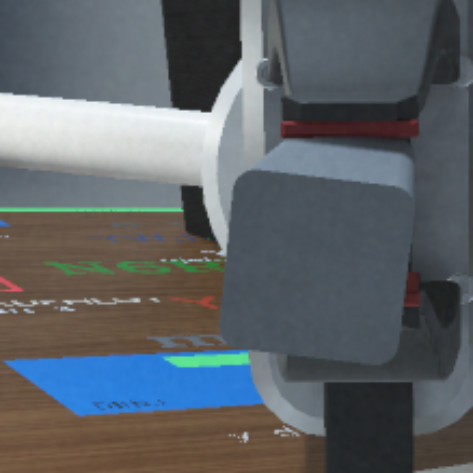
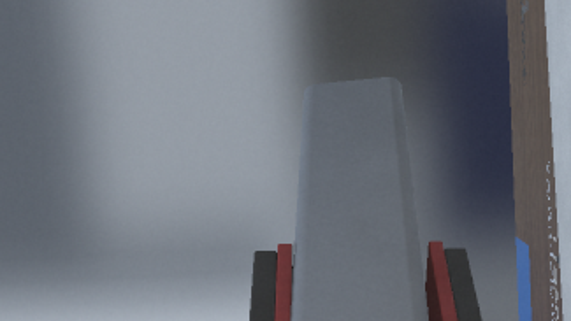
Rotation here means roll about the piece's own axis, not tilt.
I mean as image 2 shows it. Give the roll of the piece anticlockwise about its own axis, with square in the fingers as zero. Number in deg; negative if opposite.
7
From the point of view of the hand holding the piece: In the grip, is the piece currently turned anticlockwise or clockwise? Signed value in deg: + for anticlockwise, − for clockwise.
7
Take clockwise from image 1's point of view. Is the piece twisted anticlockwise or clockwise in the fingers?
Clockwise
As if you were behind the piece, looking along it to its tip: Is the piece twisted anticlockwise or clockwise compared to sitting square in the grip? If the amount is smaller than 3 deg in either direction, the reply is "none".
Anticlockwise
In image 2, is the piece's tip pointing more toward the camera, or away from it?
Away
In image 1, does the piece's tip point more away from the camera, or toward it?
Toward
